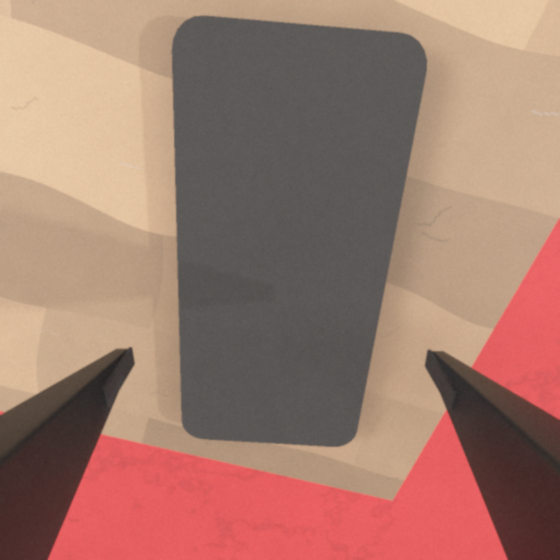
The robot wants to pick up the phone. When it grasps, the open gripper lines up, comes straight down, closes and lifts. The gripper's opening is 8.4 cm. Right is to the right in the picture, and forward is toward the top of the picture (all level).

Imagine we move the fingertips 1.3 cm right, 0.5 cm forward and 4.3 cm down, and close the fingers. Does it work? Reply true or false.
false

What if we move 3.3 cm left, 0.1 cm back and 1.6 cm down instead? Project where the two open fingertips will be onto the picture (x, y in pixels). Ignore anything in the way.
(50, 330) and (308, 332)

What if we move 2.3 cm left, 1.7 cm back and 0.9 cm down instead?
(80, 383) and (337, 385)

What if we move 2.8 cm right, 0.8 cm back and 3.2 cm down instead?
(241, 325) and (468, 327)

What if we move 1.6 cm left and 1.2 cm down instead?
(95, 334) and (361, 336)
